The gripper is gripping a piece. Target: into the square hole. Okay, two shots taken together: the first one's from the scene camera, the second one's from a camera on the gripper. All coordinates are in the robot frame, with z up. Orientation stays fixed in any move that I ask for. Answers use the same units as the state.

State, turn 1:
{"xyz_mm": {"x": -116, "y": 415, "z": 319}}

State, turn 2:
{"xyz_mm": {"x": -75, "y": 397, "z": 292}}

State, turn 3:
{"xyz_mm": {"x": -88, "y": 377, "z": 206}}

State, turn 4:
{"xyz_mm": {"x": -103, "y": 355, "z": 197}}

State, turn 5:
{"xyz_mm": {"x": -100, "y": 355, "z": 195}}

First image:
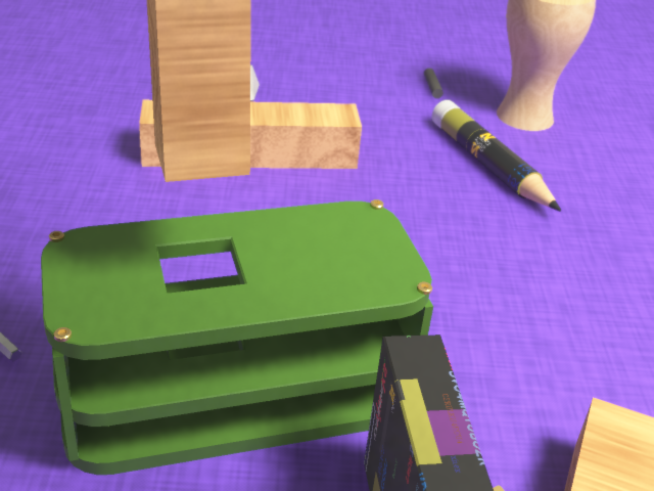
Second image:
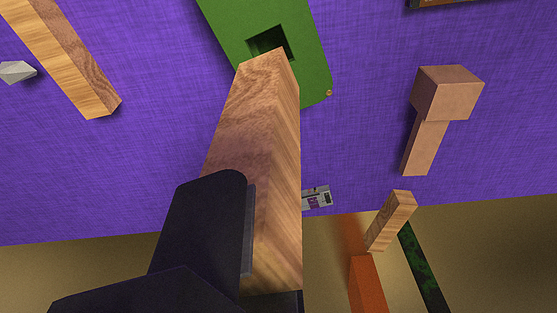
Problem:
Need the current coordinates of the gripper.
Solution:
{"x": -100, "y": 355, "z": 195}

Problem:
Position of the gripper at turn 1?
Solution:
{"x": -116, "y": 415, "z": 319}
